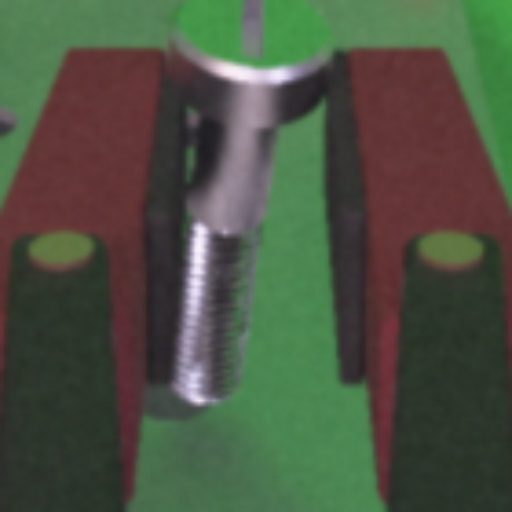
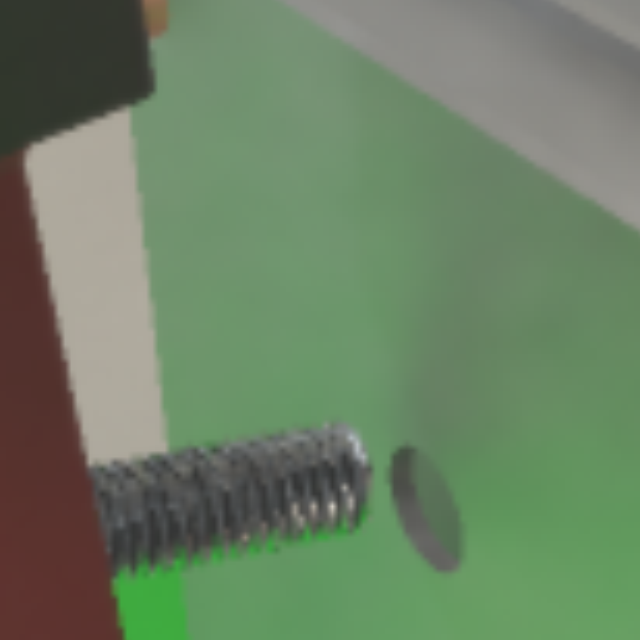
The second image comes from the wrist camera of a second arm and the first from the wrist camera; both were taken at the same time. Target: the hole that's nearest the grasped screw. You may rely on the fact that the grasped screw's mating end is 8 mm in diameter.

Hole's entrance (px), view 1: [170, 392]
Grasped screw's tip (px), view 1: [202, 376]
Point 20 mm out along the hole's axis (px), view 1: [176, 223]
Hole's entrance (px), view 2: [425, 509]
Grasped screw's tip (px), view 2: [348, 476]
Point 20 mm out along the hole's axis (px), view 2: [162, 616]
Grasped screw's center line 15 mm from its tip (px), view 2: [140, 516]
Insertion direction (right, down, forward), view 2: [0.80, -0.32, 0.50]
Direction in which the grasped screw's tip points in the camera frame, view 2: [0.84, -0.16, 0.52]
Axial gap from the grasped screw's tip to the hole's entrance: 4.0 mm
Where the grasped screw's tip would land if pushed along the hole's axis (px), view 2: [398, 456]
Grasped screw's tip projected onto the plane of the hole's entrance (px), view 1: [201, 409]
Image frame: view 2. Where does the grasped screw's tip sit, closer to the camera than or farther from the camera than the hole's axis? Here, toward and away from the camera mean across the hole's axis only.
Farther
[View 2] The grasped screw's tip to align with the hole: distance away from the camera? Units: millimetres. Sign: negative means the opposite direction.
-0.9
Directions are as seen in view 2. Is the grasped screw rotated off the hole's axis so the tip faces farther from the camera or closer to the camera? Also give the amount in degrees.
Farther, 2 degrees
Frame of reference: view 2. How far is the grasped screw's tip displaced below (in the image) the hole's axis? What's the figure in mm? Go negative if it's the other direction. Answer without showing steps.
-4.1
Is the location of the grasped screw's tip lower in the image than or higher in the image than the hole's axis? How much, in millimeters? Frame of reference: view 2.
Higher, 4.1 mm
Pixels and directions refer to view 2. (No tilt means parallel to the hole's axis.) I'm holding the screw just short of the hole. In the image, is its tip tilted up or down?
Down
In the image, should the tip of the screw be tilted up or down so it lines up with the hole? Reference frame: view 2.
up
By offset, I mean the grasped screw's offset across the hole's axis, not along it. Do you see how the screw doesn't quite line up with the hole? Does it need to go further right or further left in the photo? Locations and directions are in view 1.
It needs to go further left.
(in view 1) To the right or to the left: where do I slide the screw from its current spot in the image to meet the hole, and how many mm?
To the left, 3.2 mm
